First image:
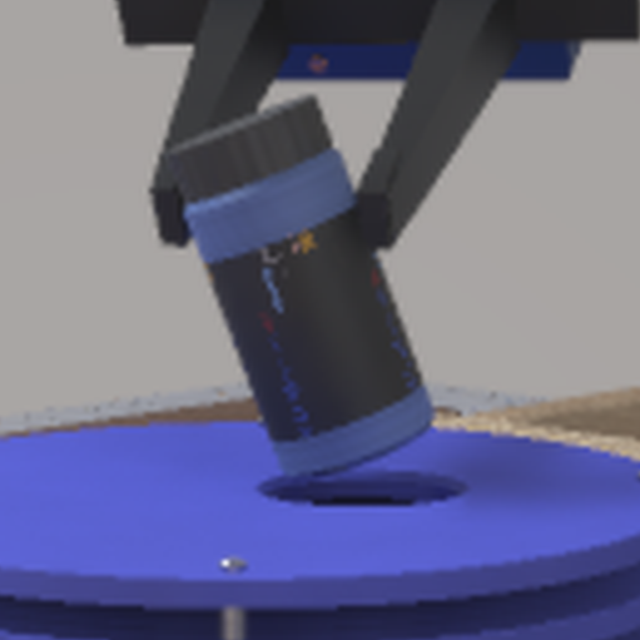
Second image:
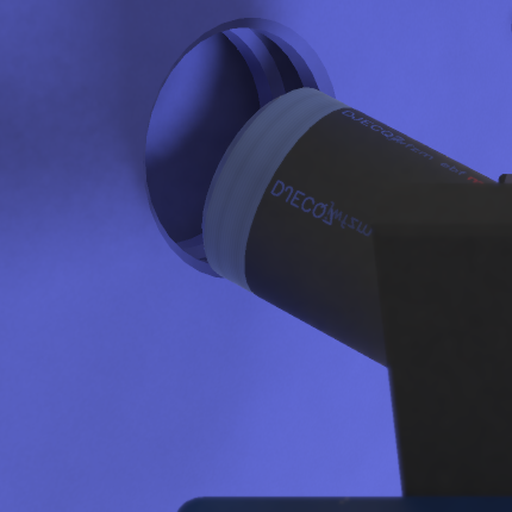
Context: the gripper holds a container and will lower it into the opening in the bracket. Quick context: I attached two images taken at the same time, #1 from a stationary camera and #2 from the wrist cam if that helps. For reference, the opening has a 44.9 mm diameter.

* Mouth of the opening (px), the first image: (361, 487)
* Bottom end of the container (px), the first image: (361, 450)
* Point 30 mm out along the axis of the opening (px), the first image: (362, 357)
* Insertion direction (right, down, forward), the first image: [0.02, 0.96, 0.28]
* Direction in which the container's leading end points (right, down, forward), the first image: [0.37, 0.89, 0.26]
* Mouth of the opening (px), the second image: (253, 152)
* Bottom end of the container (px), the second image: (264, 179)
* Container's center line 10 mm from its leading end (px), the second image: (310, 204)
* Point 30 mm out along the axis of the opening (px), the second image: (379, 185)
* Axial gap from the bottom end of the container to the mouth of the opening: 7.6 mm
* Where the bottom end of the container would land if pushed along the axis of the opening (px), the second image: (233, 171)
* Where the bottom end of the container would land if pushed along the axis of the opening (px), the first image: (361, 483)
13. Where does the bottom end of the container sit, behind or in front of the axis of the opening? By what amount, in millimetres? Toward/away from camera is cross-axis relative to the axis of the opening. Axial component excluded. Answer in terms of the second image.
3.7 mm in front
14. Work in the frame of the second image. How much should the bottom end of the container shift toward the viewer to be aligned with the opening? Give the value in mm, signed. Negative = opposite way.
-3.7
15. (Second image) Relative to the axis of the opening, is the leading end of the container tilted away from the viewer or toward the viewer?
Toward
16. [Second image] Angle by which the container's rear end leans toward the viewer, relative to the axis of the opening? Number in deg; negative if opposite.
-17
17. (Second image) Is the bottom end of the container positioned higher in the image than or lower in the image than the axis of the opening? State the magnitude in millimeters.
4.3 mm lower
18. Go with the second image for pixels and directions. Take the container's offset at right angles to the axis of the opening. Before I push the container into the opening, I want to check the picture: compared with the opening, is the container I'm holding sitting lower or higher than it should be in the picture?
lower
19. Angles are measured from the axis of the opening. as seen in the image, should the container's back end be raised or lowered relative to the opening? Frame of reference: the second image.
it should be raised.
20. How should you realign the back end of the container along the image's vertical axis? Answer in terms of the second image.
Tilt it up
